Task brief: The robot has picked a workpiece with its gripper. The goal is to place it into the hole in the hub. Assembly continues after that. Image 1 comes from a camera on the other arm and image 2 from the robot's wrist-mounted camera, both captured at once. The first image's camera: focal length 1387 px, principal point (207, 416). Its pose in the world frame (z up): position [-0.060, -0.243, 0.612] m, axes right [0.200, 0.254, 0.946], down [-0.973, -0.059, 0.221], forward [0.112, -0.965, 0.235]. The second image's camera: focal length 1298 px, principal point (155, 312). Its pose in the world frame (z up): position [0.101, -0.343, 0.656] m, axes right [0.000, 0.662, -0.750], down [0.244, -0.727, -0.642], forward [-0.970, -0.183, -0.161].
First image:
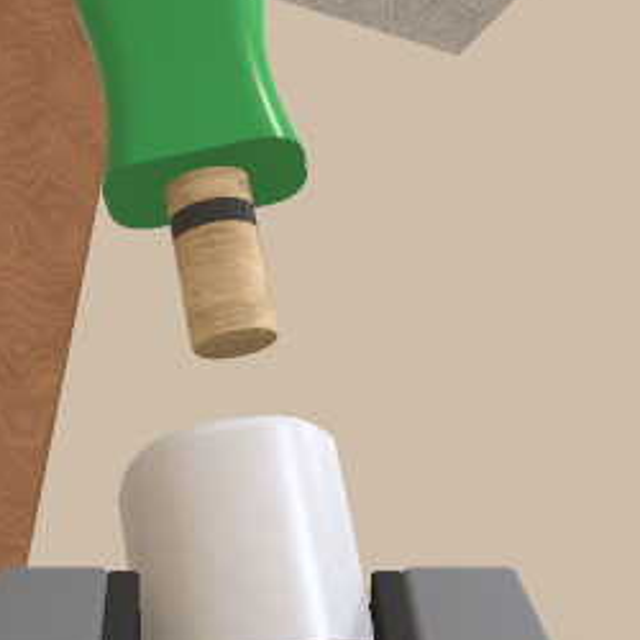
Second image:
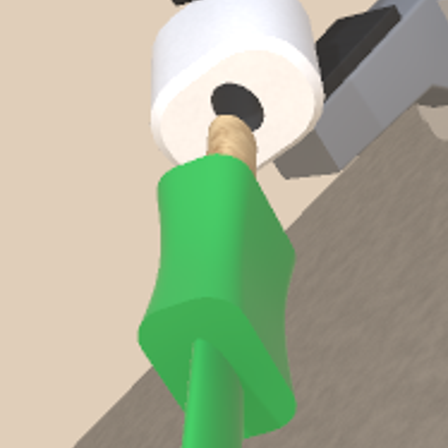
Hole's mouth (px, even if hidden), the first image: (233, 456)
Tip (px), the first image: (235, 344)
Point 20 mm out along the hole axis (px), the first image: (193, 230)
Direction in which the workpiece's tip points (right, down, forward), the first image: [0.16, 0.89, -0.42]
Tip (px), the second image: (232, 139)
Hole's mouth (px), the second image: (237, 108)
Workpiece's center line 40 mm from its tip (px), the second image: (216, 399)
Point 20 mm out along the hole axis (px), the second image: (246, 205)
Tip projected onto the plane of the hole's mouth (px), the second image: (229, 97)
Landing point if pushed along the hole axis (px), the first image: (255, 452)
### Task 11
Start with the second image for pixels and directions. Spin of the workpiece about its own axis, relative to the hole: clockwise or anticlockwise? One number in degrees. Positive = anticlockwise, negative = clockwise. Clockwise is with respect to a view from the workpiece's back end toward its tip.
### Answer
-14
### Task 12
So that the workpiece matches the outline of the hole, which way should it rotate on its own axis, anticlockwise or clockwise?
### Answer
Anticlockwise
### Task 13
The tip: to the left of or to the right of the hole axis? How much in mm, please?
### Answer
Left, 0.8 mm
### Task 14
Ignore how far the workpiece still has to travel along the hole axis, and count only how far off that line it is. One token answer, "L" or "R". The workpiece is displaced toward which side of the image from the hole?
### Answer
L
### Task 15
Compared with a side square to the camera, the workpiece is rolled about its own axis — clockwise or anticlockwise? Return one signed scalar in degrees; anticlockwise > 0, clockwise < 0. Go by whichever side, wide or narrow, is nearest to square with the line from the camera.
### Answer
28
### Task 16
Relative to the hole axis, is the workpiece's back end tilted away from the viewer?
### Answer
Yes
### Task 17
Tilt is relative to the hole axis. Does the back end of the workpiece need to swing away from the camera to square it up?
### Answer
No
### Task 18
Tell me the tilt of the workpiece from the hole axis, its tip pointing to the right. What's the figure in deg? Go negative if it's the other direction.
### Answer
5
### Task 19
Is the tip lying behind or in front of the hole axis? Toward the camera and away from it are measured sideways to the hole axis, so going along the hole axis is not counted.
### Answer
In front
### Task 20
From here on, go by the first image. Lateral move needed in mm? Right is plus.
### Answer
-1.8 mm
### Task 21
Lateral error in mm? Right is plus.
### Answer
1.8 mm
